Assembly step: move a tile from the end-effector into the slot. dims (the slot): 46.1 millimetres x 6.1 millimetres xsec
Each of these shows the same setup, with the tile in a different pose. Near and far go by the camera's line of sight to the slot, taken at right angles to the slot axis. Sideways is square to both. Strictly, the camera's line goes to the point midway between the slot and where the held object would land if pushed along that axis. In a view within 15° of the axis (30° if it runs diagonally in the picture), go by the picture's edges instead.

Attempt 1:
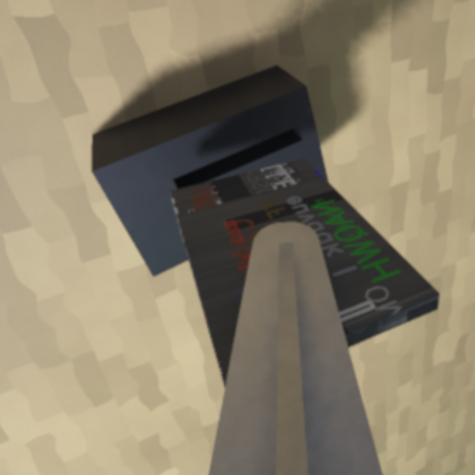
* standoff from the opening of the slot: 11.0 mm

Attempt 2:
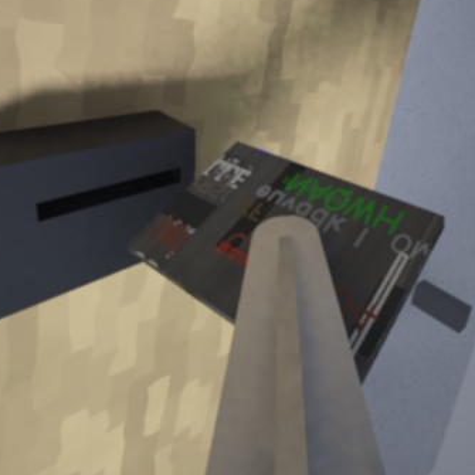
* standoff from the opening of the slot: 27.7 mm

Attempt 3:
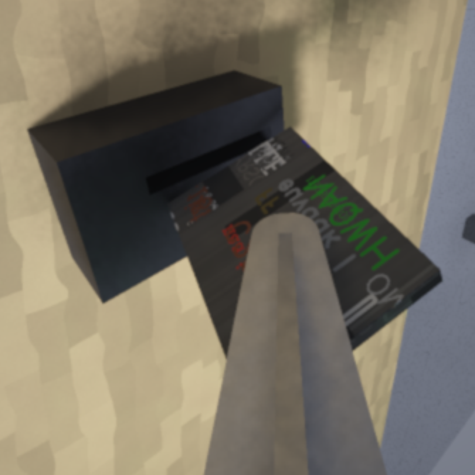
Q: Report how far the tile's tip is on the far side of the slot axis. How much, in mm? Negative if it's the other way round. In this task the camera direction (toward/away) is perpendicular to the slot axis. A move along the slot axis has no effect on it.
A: 2.4
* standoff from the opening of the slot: 7.0 mm

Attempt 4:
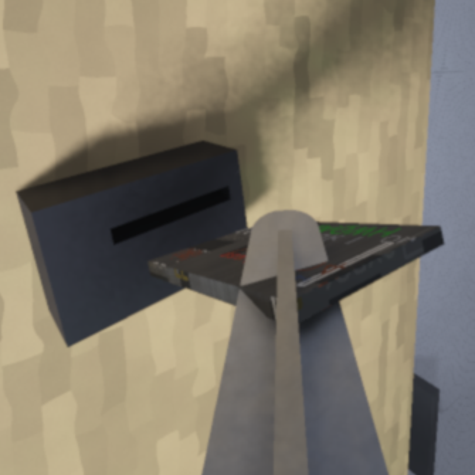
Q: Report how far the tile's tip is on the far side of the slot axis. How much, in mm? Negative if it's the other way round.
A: 1.9
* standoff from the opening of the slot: 29.1 mm

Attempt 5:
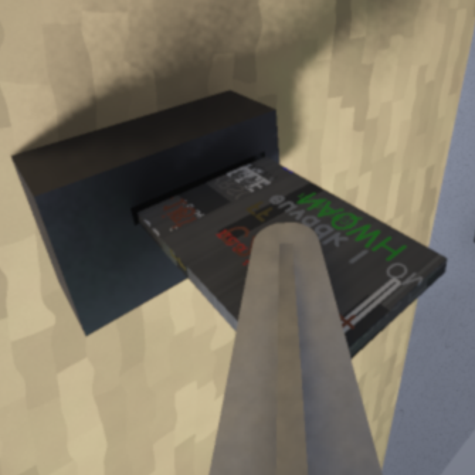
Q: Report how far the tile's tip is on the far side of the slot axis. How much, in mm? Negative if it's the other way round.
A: 0.0
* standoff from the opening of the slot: 2.0 mm

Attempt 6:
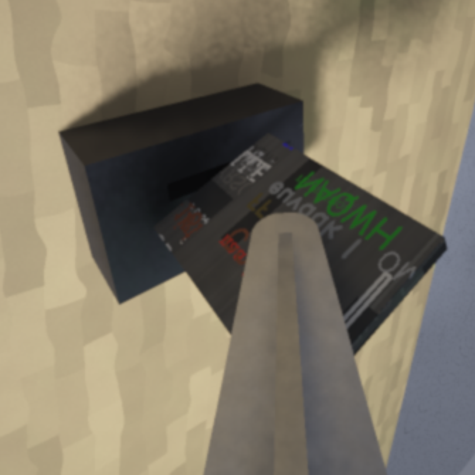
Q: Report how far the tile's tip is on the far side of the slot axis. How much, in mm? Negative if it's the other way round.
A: -5.7
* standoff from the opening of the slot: 3.6 mm

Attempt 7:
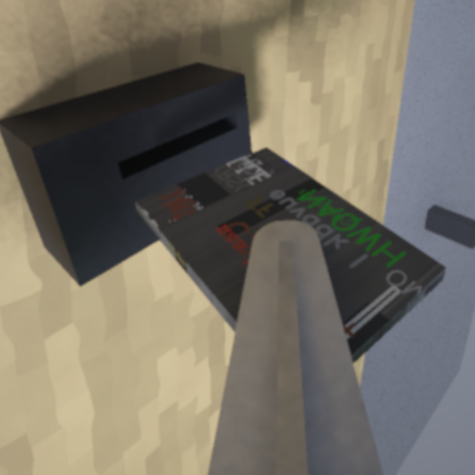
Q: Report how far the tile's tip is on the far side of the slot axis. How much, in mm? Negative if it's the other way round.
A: -2.5
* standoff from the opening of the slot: 19.8 mm

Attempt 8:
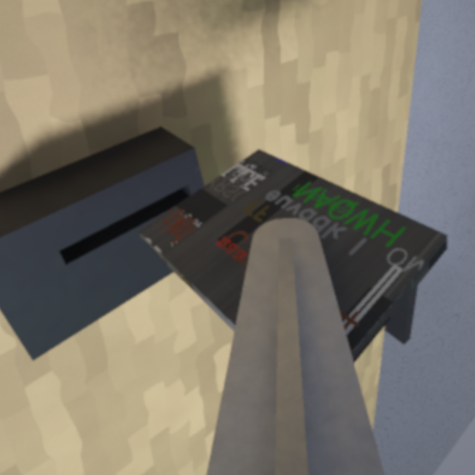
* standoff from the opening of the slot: 29.0 mm
